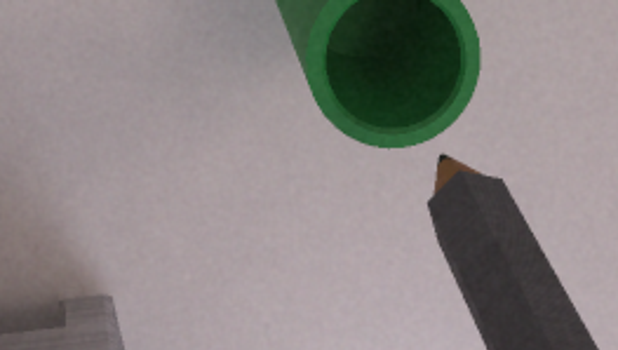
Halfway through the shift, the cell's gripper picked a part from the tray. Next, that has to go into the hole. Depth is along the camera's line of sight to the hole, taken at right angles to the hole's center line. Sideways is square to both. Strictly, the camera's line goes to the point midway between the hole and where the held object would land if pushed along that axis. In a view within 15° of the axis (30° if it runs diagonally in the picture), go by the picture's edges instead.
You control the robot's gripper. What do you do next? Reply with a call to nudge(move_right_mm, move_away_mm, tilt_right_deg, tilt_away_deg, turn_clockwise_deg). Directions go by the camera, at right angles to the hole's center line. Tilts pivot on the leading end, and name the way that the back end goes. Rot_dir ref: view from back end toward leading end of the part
nudge(0.2, -6.0, 0, 0, 0)
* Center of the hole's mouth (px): (395, 63)
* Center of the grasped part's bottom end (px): (442, 157)
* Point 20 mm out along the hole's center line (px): (432, 135)
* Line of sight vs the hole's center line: 25°
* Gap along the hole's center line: 14.7 mm
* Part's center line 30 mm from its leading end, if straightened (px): (511, 289)
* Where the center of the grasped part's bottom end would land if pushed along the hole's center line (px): (415, 105)
